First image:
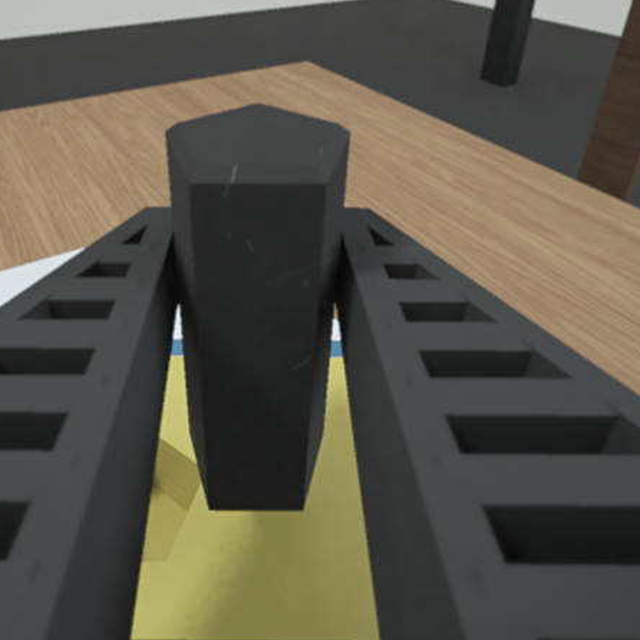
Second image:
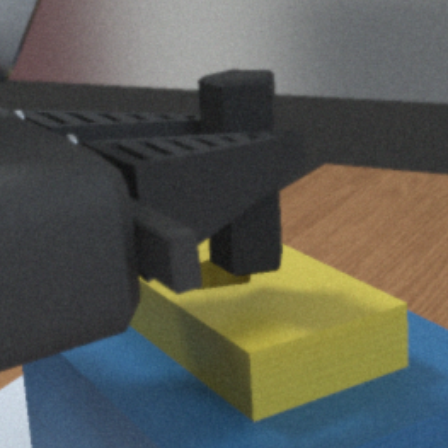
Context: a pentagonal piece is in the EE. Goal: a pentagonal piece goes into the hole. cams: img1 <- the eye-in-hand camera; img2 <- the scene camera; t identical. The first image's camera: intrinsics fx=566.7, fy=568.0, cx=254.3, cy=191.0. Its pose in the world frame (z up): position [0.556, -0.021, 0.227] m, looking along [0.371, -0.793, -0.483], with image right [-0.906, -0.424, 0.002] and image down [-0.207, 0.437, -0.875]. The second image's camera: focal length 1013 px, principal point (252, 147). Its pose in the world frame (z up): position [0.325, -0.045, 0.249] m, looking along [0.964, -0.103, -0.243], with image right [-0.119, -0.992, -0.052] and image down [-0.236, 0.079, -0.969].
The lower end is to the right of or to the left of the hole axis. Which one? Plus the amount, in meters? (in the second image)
0.0093 m right

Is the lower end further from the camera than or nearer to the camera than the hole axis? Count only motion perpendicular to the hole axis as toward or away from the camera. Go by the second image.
nearer

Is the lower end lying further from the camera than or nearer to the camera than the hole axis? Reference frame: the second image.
nearer

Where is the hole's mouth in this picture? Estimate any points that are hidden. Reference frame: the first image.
(127, 492)

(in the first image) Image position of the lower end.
(256, 458)

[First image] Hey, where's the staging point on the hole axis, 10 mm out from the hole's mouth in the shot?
(120, 450)

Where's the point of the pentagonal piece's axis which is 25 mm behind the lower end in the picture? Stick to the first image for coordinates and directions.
(256, 328)

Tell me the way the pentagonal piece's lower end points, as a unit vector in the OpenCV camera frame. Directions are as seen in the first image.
[0.00, 0.88, 0.48]

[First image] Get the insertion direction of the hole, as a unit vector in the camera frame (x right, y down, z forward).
[0.00, 0.88, 0.48]

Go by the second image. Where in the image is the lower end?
(249, 264)

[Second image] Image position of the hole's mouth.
(216, 273)

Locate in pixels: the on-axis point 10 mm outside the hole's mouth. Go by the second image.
(214, 240)

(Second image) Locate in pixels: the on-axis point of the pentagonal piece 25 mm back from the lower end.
(244, 174)

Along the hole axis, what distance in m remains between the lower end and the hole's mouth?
0.0088 m

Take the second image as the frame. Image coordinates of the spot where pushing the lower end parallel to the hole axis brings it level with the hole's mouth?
(251, 295)

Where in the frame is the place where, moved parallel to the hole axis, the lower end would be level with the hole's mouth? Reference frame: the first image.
(255, 495)

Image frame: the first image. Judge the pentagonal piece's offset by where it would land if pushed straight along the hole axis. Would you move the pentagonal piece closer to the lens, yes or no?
No

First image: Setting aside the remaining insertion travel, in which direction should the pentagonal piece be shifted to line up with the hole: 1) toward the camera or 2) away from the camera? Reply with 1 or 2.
2
